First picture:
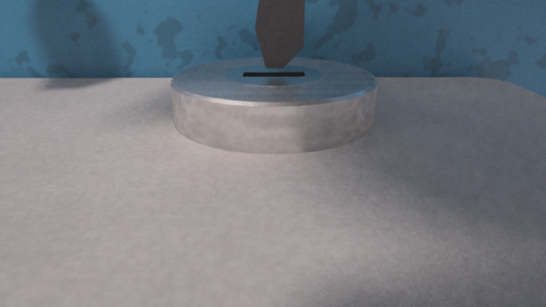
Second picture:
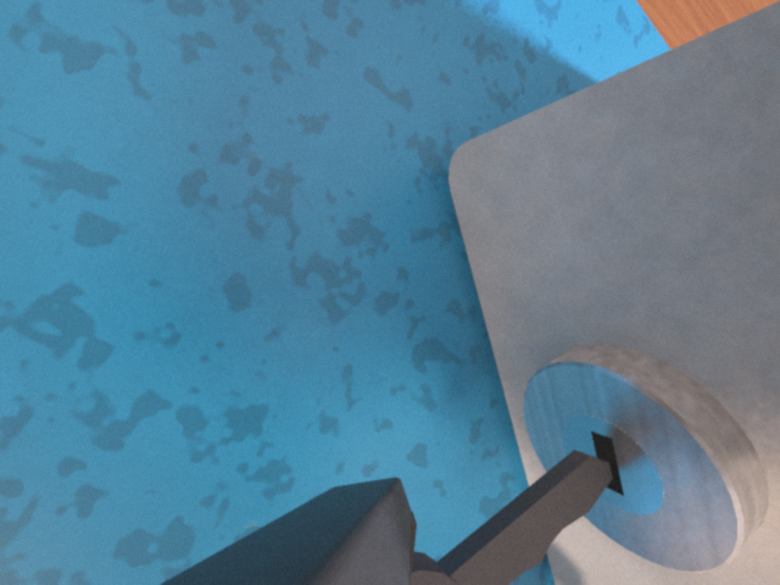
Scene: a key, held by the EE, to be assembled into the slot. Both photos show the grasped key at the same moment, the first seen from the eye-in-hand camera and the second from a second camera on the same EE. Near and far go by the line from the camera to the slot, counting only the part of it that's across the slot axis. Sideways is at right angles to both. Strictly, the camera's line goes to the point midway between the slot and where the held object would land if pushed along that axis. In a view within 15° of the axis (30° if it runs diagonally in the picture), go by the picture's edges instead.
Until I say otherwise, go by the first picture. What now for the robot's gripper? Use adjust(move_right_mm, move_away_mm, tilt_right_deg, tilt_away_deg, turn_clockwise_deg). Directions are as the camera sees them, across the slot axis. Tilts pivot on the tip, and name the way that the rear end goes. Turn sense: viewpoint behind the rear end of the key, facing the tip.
adjust(-0.1, 0.0, 0, 0, 0)
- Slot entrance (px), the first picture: (273, 74)
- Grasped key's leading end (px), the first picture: (274, 66)
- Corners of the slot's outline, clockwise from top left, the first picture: (243, 72), (303, 72), (305, 76), (242, 77)
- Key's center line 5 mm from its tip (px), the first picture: (274, 30)
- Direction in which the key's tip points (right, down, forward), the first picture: [0.01, 0.92, 0.40]
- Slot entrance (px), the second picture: (607, 463)
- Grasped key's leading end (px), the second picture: (602, 467)
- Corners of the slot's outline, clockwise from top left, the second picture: (590, 430), (612, 438), (624, 496), (603, 485)
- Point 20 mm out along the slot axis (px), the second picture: (500, 557)
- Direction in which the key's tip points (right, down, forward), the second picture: [0.83, -0.35, 0.43]
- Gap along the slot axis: 0.11 cm
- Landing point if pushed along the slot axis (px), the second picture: (607, 462)
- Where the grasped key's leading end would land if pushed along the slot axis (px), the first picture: (274, 74)
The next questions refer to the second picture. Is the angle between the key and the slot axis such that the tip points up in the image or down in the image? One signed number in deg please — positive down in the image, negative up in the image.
-0.2
